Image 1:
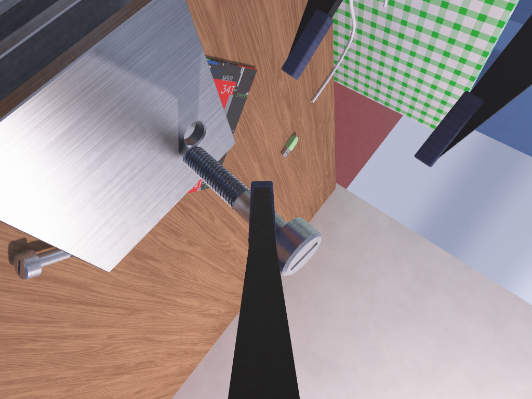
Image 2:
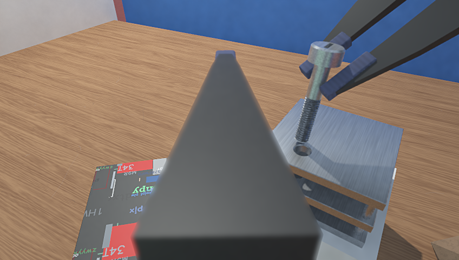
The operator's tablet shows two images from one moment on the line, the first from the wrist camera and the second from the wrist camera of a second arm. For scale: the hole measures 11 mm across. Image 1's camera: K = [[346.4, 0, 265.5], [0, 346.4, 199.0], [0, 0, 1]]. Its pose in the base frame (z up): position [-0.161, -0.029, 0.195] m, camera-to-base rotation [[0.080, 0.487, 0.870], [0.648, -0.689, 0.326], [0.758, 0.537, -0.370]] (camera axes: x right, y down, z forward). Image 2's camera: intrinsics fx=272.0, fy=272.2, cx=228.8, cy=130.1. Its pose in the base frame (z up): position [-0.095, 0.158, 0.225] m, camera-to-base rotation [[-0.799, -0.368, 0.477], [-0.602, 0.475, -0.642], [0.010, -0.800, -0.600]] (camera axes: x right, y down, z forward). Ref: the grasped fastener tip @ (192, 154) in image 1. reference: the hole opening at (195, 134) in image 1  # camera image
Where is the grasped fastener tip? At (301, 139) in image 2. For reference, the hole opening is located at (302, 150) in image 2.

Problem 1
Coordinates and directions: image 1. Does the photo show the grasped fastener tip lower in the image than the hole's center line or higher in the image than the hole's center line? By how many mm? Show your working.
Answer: Tip at (192, 154), hole at (195, 134)
Gap along the axis ≈ 3.2 mm
Pushed straight in, it lands at (187, 151)
Its miss has a component of 18.4 px toward the bottom of the picture
Scale that way ≈ 2.4 px/mm
Offset = 18.4 / 2.4 = 7.7 mm
Final answer: lower, 7.7 mm
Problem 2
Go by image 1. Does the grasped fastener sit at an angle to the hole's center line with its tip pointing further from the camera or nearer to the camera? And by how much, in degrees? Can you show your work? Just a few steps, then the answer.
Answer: If it were straight, the grasped fastener would be seen about 54° from end-on
It's seen about 51° from end-on
Its tail end leans 54 - 51 = 3° nearer to the camera, so its tip points further from the camera
Final answer: further, 3°
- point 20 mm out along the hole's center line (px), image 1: (230, 158)
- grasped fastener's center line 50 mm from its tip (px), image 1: (276, 230)
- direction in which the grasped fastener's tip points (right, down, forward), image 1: [-0.68, -0.59, 0.43]
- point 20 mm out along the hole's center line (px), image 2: (307, 125)
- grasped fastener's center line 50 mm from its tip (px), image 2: (321, 69)
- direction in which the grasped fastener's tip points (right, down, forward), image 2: [-0.10, 0.83, 0.54]
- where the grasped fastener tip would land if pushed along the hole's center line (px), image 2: (300, 142)
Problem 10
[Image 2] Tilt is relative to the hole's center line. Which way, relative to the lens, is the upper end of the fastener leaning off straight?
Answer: Away from the lens
